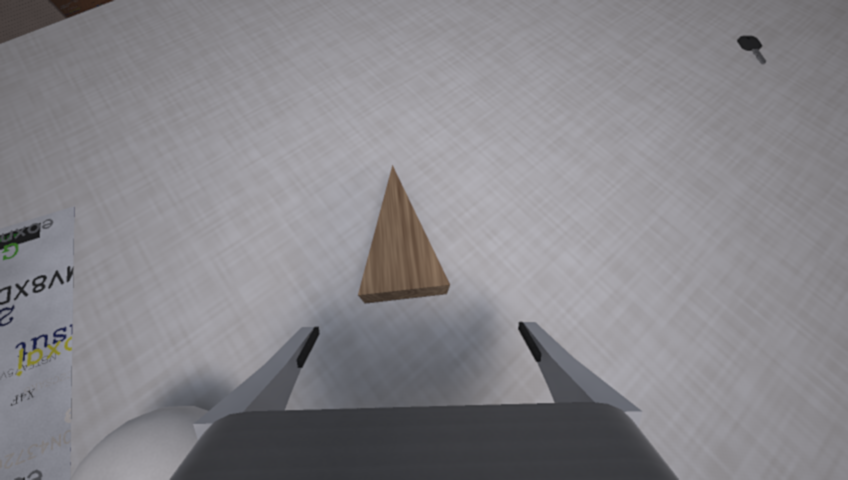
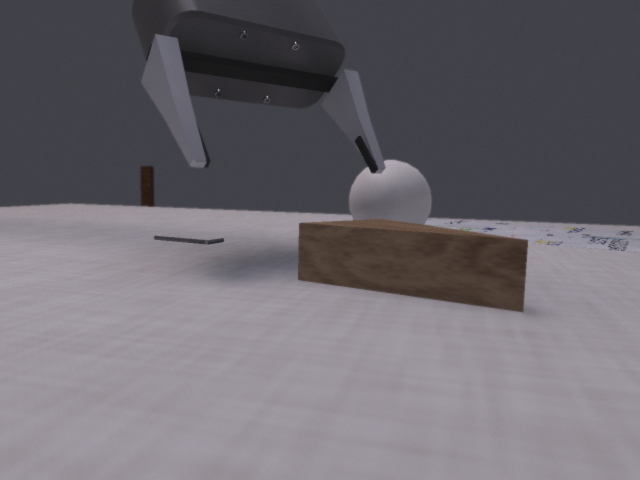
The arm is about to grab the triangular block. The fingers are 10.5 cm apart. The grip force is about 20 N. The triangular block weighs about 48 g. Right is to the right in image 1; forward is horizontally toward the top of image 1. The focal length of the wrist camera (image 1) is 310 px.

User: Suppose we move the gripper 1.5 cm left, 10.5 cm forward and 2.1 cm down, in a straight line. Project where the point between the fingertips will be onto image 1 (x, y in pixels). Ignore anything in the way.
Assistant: (400, 182)

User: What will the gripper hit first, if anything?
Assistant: Nothing

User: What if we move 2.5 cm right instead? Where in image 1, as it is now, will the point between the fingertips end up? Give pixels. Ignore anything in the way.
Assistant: (467, 327)

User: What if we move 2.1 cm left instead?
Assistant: (380, 327)

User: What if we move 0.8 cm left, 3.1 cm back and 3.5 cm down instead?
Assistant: (405, 388)

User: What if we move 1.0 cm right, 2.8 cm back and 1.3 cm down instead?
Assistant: (438, 385)
